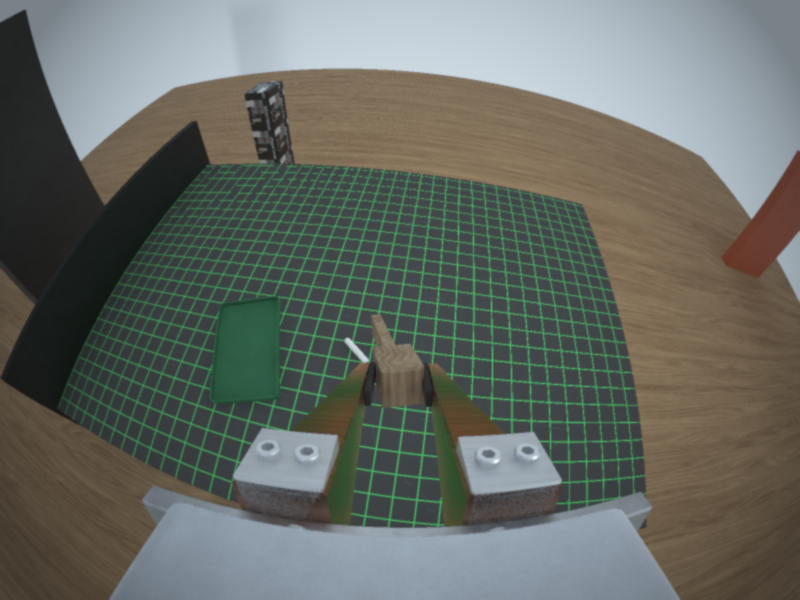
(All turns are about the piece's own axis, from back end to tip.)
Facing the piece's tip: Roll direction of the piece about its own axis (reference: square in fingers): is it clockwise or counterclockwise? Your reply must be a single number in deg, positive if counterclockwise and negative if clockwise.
-3

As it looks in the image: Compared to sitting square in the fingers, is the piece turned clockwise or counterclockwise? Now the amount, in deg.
3° counterclockwise
